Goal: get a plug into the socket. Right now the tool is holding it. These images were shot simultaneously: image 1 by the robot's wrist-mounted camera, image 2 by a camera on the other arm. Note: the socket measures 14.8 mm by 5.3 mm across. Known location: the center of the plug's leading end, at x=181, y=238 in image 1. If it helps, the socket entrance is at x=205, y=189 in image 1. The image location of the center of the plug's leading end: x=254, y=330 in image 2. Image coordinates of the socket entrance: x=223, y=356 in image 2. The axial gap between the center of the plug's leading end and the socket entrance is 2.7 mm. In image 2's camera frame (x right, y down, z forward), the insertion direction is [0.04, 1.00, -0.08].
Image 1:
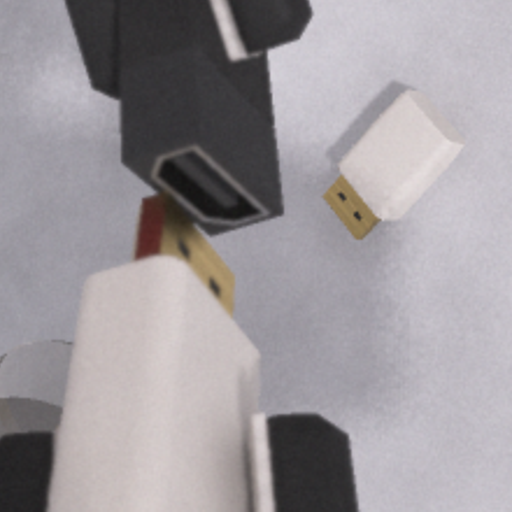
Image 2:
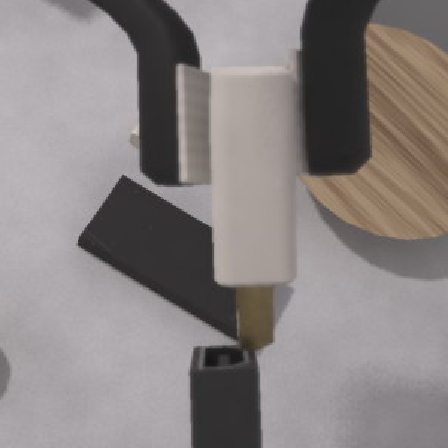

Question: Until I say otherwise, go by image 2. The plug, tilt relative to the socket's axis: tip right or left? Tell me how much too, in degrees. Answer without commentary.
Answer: 1° left
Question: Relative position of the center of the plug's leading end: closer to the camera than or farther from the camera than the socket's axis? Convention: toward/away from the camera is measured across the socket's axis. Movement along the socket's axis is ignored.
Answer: Farther
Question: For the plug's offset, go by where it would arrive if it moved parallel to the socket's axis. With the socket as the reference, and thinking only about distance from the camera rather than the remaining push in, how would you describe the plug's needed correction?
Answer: Closer to the camera
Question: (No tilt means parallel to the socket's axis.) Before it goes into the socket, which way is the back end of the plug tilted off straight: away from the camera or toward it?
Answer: The back end is tilted 13° toward the camera.
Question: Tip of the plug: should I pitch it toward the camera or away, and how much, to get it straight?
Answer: Toward, 13°
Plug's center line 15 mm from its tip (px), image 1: x=169, y=376
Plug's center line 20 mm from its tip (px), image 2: x=251, y=183
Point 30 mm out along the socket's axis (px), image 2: x=215, y=126
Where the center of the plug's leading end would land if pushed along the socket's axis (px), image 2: x=255, y=351
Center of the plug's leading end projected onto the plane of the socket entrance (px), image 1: x=180, y=213
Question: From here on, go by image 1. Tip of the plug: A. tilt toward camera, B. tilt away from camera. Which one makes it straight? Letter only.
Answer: A
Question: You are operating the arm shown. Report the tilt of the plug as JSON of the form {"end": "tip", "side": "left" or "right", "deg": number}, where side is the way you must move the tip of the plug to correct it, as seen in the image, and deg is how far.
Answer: {"end": "tip", "side": "left", "deg": 6}
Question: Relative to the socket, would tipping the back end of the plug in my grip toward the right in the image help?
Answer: Yes
